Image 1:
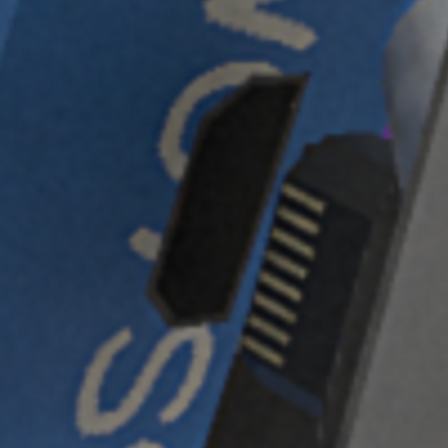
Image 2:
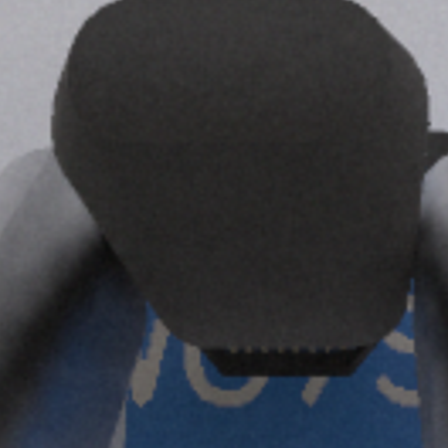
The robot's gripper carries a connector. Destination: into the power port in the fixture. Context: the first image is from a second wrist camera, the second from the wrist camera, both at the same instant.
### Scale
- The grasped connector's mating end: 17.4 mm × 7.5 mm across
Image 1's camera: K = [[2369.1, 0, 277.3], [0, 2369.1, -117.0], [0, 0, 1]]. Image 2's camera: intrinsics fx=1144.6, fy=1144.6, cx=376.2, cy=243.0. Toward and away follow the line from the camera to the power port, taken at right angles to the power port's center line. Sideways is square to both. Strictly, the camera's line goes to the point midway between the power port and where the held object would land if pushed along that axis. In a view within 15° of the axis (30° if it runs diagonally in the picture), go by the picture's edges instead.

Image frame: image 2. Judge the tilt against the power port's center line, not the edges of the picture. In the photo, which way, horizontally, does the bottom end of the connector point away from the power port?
Right
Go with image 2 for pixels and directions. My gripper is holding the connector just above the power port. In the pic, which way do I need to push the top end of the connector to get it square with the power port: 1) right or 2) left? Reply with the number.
1
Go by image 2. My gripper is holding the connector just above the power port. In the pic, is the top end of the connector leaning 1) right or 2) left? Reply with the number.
2
